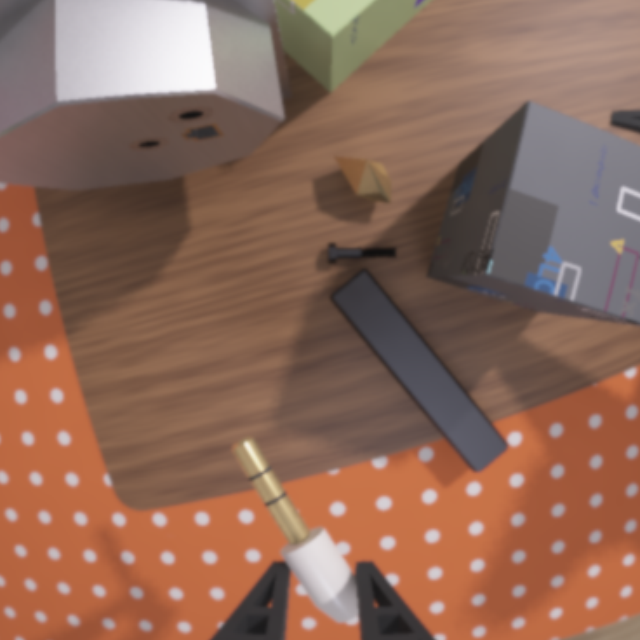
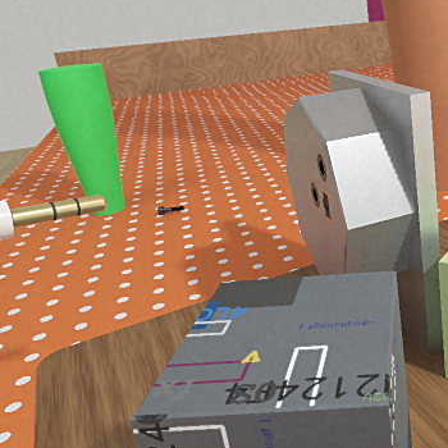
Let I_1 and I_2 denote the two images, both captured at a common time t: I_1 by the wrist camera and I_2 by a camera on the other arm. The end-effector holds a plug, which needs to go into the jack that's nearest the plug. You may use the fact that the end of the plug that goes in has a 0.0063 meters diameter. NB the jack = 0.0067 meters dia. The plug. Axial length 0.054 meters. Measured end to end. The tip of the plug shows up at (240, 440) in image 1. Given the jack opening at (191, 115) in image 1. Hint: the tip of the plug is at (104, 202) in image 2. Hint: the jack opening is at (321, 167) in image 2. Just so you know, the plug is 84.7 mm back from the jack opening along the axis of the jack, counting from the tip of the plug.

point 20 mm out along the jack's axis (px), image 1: (200, 188)
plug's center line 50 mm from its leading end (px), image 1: (341, 600)
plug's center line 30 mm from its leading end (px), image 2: (7, 219)
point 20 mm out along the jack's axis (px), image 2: (276, 177)
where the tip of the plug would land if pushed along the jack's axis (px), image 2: (320, 158)
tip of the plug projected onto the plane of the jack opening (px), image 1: (187, 110)
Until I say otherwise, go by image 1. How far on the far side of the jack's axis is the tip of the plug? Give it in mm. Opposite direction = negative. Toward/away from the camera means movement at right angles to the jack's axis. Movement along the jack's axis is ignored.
-4
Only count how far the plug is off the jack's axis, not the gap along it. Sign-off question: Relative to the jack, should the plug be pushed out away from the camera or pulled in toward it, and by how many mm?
Out away from the camera, 4 mm
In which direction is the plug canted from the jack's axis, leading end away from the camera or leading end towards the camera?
away
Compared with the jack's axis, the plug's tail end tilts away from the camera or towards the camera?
towards
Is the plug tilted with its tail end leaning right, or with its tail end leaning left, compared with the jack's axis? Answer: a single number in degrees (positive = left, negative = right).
-18.9
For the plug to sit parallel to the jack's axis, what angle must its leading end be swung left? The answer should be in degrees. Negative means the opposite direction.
-18.9
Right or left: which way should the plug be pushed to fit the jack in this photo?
It should be pushed to the right.
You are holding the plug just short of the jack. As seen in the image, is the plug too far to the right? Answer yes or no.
No
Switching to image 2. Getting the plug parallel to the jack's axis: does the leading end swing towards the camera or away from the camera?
towards
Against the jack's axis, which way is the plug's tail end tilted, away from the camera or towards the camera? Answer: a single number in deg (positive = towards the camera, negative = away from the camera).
22.5
